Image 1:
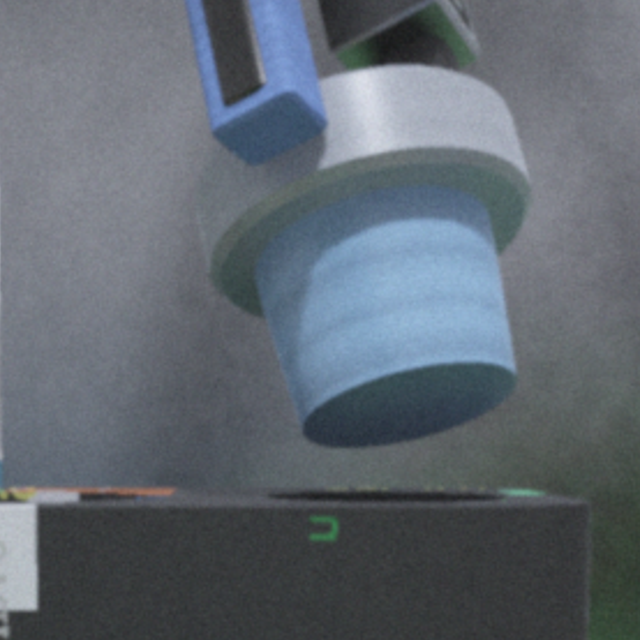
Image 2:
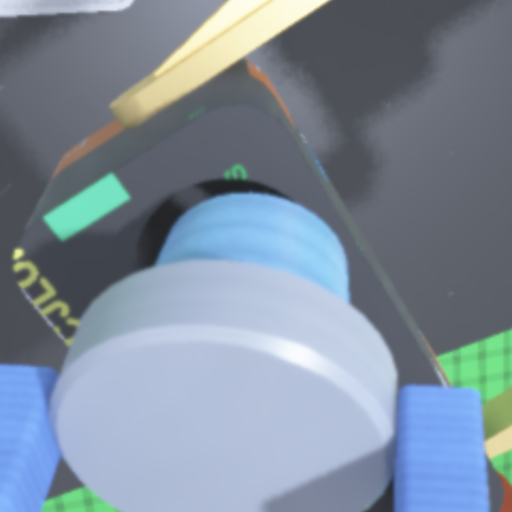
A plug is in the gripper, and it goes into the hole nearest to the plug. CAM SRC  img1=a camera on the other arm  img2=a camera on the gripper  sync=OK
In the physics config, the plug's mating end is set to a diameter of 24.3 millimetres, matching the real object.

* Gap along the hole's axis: 9.0 mm

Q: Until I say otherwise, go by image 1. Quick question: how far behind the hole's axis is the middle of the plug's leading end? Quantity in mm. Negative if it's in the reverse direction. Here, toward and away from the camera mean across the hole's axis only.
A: -4.2

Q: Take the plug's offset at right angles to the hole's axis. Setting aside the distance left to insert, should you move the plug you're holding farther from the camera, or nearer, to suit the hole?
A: Farther
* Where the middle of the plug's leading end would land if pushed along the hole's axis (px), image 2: (251, 242)
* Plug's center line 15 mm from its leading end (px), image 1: (376, 274)
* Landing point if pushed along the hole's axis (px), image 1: (407, 498)
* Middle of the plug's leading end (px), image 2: (255, 268)
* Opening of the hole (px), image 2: (229, 270)

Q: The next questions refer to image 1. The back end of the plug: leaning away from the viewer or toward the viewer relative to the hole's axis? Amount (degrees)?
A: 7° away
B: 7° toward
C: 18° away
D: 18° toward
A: C
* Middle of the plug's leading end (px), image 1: (408, 408)
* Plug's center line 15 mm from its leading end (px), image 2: (238, 359)
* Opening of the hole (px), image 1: (384, 496)
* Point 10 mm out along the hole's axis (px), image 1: (384, 400)

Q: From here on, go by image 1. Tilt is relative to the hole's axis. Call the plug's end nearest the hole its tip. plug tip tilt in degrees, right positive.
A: 13

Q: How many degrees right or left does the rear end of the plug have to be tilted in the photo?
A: 13° right.
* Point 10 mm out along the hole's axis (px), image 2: (232, 302)

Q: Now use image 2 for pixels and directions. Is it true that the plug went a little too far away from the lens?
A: No

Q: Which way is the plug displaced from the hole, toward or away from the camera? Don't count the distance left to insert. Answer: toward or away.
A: toward
